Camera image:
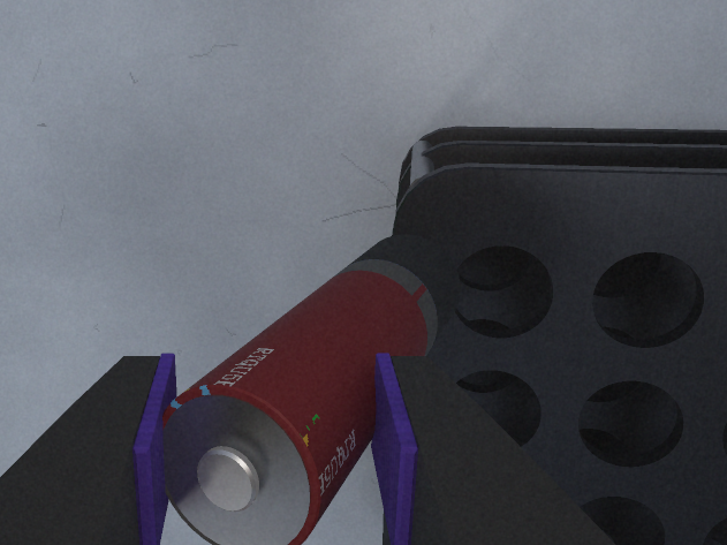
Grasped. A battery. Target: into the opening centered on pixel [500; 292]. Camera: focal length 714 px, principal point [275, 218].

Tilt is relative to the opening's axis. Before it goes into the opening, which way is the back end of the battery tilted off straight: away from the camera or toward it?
The back end is tilted 6° toward the camera.

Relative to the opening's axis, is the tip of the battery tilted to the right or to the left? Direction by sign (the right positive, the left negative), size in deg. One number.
13

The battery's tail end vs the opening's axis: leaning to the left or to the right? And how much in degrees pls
left, 13 degrees

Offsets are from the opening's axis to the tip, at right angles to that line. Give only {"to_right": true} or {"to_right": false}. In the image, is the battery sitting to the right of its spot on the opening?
{"to_right": false}

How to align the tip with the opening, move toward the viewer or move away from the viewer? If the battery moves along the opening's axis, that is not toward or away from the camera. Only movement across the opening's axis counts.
away

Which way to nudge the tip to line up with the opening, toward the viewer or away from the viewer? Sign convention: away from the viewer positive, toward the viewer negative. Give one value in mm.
9

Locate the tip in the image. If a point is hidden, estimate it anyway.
[408, 284]

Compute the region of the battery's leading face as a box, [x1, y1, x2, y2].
[359, 233, 460, 333]

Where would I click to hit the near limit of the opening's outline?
[495, 246]

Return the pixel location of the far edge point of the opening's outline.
[505, 337]

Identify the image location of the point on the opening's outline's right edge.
[553, 287]

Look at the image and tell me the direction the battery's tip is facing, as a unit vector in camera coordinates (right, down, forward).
[0.43, -0.20, 0.88]

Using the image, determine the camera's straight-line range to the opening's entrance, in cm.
14.4 cm

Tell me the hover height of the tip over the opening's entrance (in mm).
13 mm

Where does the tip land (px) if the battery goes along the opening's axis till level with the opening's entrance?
[409, 259]

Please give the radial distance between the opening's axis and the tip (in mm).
18 mm
